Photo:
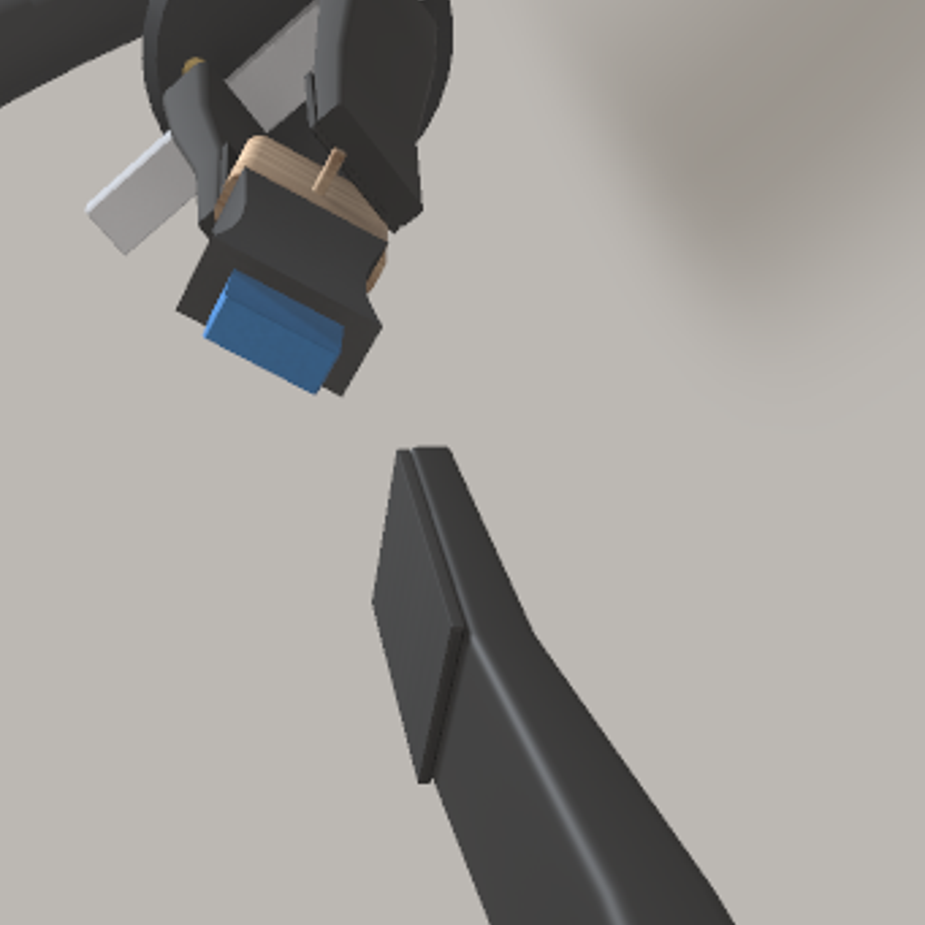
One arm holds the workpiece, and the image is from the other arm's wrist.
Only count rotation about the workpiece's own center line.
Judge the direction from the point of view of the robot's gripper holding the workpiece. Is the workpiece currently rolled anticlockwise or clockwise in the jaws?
Clockwise
